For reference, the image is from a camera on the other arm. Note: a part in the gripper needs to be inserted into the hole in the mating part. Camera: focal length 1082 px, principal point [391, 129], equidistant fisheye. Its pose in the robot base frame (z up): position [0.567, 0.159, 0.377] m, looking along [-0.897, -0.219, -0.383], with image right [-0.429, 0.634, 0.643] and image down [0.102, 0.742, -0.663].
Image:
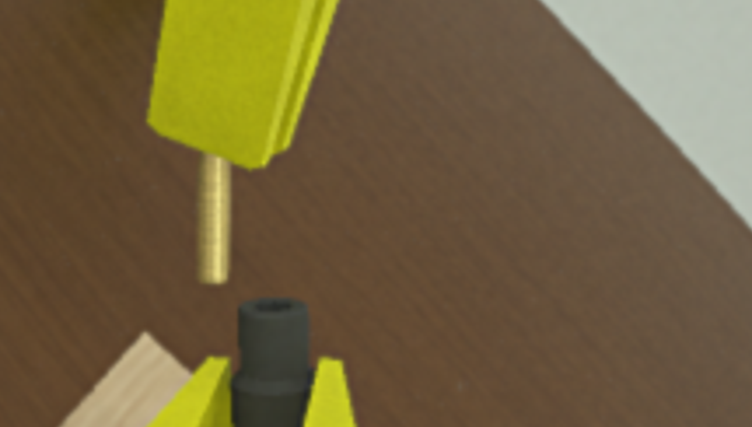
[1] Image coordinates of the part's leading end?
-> [212, 281]
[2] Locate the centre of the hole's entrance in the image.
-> [272, 305]
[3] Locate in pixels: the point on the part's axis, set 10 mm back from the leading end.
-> [213, 210]
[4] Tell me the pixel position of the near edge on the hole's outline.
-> [273, 311]
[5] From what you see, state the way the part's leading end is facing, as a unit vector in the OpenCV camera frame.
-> [-0.02, 1.00, 0.03]
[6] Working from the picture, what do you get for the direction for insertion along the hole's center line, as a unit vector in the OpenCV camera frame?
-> [0.01, 0.99, 0.11]
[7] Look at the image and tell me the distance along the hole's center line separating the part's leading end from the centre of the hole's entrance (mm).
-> 2.4
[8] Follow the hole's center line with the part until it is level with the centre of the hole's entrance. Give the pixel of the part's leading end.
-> [213, 297]
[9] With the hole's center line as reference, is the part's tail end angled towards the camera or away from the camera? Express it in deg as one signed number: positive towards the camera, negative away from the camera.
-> -4.0
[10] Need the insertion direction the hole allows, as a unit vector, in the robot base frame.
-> [0.00, 0.72, -0.69]
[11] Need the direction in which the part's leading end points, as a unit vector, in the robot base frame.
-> [0.08, 0.72, -0.69]
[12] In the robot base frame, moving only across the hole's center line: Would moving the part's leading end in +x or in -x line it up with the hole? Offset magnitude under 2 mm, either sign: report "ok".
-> ok
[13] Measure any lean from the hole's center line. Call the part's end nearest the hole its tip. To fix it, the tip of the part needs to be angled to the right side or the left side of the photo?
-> It needs to be angled to the right side.
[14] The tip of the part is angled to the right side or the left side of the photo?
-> It is angled to the left side.
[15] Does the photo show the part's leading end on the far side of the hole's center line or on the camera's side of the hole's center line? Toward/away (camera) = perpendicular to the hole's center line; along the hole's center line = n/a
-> far side
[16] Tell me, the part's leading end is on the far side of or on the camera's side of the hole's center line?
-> far side
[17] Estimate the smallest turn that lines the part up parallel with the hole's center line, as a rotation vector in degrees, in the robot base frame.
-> [0, 3, 3]
